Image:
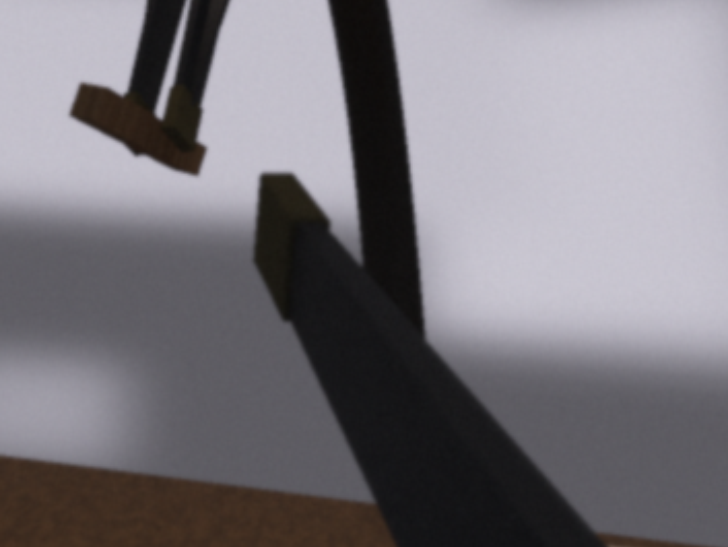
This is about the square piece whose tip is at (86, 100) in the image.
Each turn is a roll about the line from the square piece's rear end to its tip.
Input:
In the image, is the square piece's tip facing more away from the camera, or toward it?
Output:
Toward

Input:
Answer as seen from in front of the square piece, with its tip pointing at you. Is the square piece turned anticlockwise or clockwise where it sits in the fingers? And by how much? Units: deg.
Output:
16 degrees clockwise
